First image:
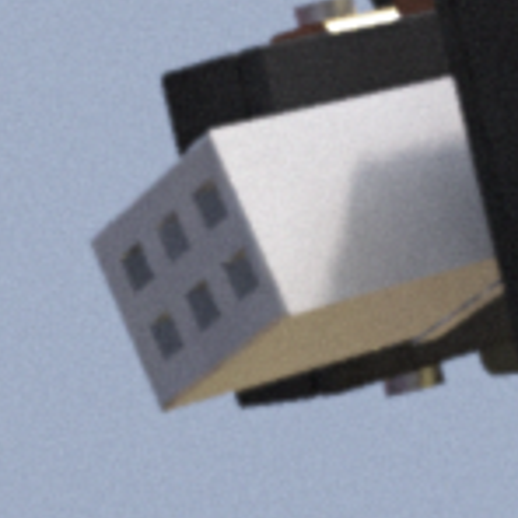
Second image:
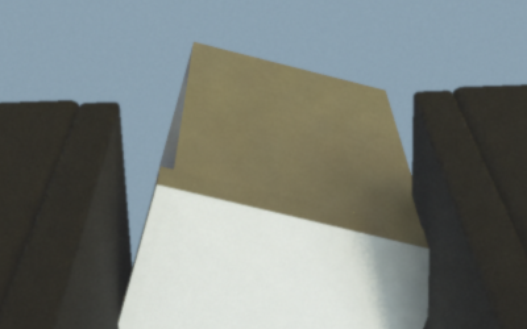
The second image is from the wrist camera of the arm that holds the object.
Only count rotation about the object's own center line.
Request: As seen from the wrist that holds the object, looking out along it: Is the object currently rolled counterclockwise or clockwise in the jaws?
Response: clockwise
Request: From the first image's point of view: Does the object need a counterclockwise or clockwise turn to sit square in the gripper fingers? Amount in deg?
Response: 17° clockwise
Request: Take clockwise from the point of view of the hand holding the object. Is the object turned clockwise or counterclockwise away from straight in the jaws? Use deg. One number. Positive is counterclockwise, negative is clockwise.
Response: -17
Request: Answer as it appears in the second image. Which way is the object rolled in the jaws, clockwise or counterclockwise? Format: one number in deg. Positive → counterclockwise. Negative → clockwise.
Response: -17
